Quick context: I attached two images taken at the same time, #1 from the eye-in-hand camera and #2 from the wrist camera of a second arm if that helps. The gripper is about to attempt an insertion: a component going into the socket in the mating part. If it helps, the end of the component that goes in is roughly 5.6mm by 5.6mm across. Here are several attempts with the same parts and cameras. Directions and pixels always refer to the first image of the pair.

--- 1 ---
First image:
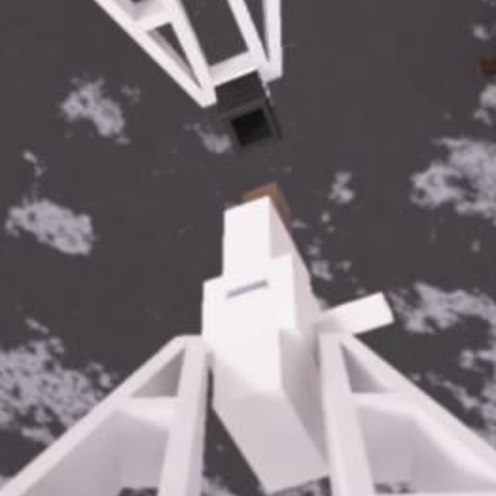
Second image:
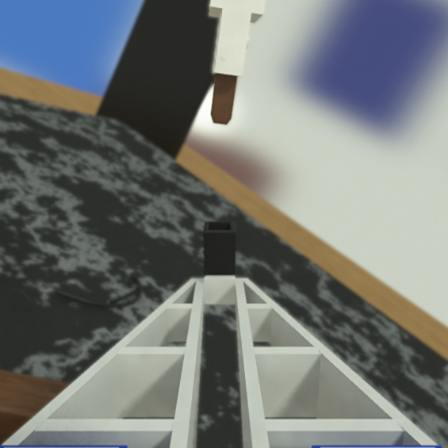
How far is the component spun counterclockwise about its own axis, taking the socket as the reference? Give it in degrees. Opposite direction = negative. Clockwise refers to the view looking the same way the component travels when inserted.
3

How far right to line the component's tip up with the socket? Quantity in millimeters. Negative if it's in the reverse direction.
0.4

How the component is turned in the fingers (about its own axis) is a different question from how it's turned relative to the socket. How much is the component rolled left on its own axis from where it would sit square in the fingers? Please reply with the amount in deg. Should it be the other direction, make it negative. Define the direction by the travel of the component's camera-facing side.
22

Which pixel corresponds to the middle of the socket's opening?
[251, 127]

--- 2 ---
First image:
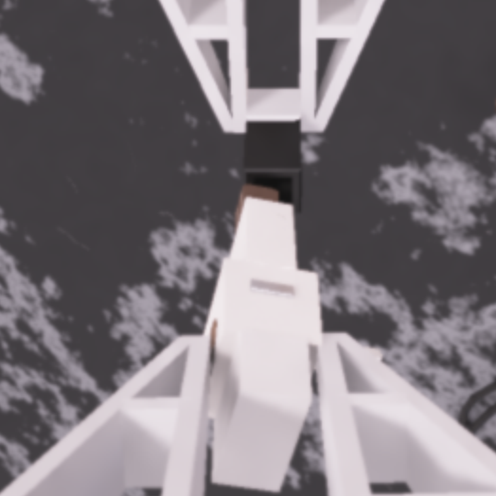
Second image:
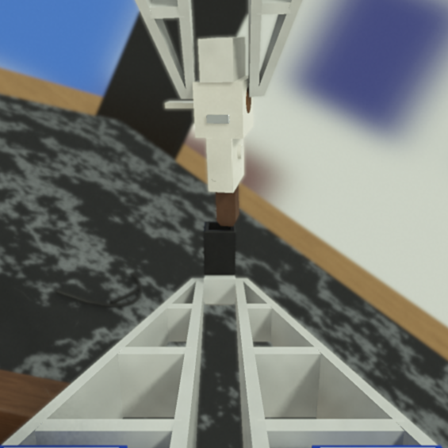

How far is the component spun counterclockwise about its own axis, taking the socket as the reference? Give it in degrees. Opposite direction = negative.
-14

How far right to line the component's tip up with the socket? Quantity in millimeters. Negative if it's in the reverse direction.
2.5

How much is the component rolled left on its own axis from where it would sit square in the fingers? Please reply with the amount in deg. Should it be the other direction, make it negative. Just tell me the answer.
-14

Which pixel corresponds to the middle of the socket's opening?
[272, 192]

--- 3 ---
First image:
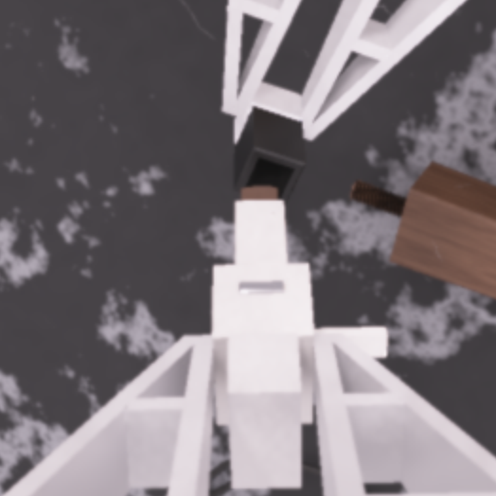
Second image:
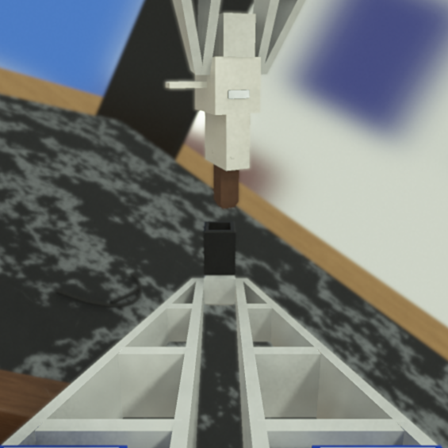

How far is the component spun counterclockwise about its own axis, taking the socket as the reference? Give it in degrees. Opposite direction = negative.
22

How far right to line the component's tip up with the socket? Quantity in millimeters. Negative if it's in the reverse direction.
1.8

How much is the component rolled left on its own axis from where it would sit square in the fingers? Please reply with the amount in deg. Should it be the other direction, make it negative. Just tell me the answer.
0

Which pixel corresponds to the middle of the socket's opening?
[269, 178]

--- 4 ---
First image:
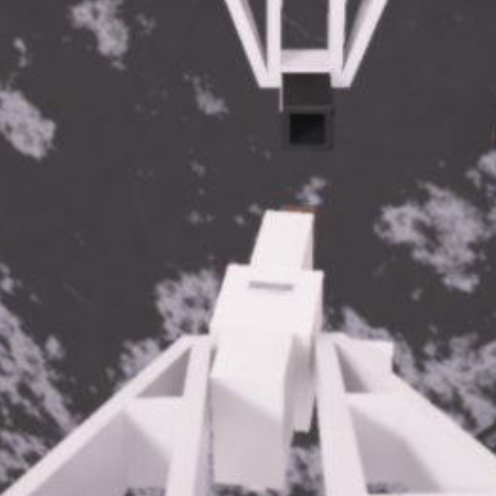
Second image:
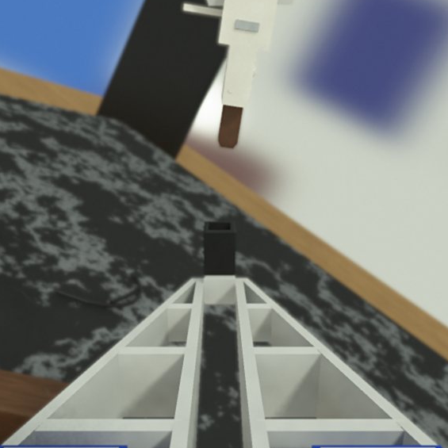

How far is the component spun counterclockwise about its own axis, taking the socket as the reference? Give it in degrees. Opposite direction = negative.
0

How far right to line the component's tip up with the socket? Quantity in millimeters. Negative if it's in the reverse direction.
2.1

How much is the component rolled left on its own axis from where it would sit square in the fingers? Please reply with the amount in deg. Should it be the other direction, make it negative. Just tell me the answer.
0

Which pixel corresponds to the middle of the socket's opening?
[307, 129]

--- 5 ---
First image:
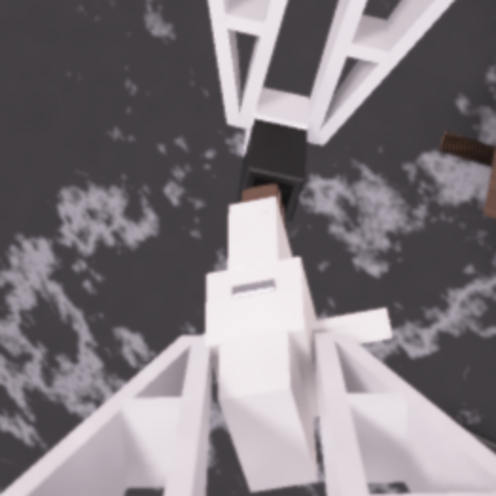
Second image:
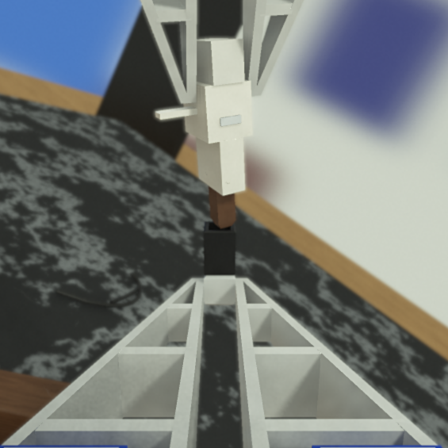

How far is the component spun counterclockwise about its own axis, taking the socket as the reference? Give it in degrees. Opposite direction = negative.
26

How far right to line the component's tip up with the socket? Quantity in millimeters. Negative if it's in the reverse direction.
1.1

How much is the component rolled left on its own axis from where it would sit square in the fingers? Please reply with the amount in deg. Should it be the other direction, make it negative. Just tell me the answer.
12

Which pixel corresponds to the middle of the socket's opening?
[270, 196]

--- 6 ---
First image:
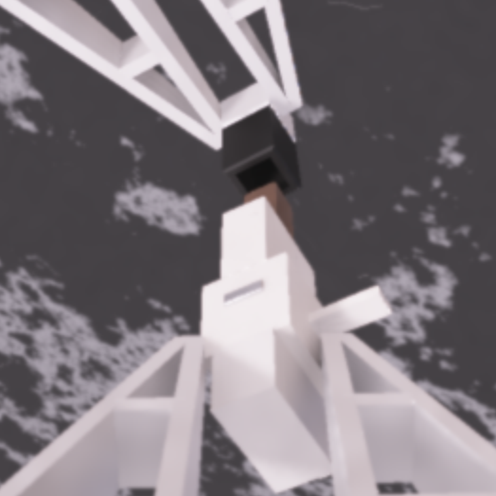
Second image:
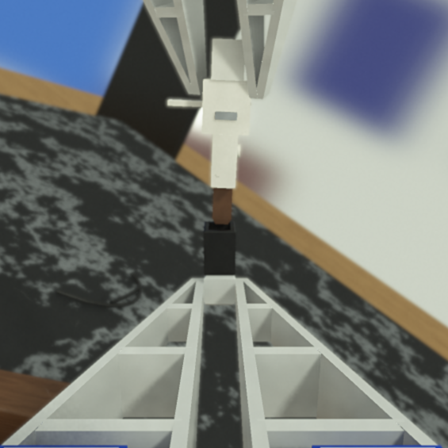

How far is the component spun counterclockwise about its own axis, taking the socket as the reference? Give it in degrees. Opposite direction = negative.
-1

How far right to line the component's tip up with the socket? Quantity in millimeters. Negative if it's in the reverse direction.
-0.6

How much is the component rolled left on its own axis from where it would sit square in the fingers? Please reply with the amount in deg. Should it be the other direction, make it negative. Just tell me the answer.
27

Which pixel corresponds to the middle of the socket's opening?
[262, 180]
